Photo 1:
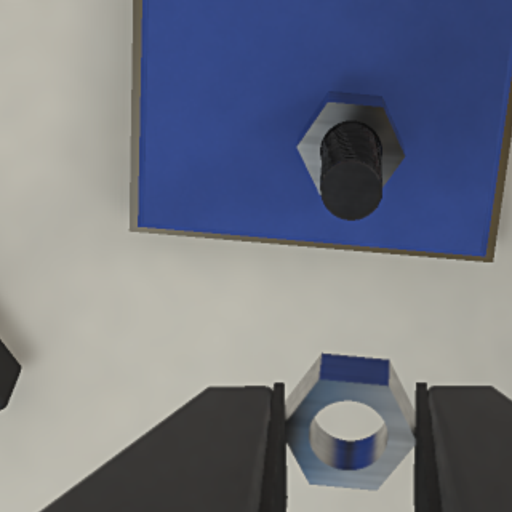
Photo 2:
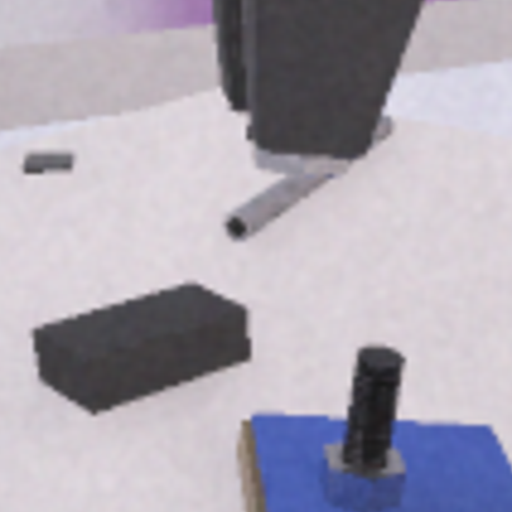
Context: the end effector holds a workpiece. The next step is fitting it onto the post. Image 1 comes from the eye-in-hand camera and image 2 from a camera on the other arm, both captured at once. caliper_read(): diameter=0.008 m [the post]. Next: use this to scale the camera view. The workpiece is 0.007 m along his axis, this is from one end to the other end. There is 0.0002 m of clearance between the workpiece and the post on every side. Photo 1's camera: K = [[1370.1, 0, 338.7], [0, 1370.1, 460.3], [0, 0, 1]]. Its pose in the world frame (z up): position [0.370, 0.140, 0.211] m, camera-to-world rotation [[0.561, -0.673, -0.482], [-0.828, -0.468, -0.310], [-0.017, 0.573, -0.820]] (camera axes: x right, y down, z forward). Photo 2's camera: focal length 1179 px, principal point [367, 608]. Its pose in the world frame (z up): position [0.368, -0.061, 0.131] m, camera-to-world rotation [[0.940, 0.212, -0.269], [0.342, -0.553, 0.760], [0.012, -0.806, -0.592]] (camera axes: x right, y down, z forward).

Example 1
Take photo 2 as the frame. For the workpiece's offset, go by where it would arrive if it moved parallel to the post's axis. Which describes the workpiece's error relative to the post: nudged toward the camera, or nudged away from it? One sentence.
It's nudged toward the camera.

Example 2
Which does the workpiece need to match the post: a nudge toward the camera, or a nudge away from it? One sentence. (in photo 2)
It needs a nudge away from the camera.

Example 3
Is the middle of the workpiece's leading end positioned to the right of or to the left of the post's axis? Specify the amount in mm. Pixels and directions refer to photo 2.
15.8 mm left
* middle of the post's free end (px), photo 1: [351, 191]
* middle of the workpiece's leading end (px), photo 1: [350, 407]
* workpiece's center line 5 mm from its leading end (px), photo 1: [348, 428]
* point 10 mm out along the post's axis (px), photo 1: [351, 215]
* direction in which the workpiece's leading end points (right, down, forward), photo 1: [0.04, -0.49, 0.87]
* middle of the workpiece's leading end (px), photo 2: [298, 165]
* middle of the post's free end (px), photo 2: [381, 354]
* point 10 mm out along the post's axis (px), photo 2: [390, 293]
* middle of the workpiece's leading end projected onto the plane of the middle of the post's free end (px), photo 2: [278, 351]
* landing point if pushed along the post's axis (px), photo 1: [350, 314]
